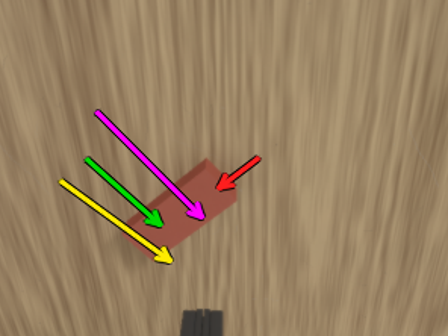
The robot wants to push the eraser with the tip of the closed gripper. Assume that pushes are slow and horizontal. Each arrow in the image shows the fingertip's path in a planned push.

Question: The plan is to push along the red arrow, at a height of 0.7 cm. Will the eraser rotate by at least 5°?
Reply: No
